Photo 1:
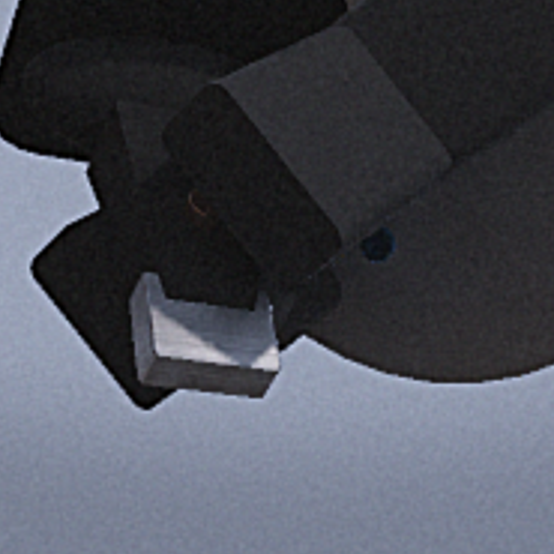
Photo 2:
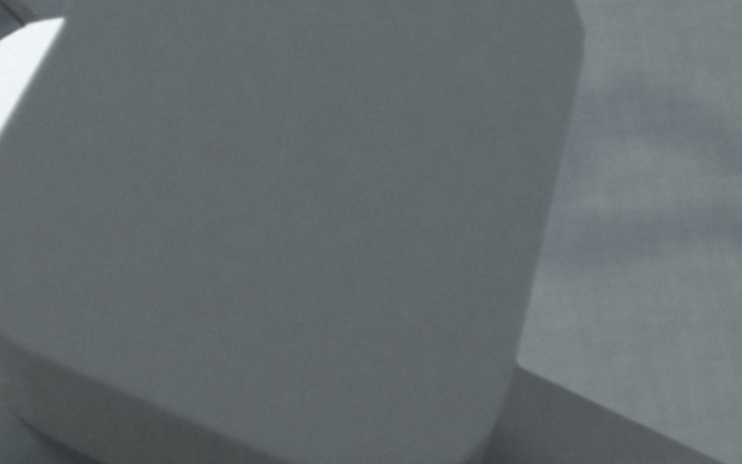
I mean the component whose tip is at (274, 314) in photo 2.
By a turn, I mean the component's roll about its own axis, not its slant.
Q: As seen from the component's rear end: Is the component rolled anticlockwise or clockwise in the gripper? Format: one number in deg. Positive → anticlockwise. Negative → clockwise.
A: -20
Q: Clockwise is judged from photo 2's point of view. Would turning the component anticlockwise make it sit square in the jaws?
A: yes
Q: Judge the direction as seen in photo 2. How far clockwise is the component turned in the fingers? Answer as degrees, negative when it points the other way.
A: 20
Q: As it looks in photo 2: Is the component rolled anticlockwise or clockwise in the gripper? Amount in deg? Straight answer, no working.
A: clockwise, 20°
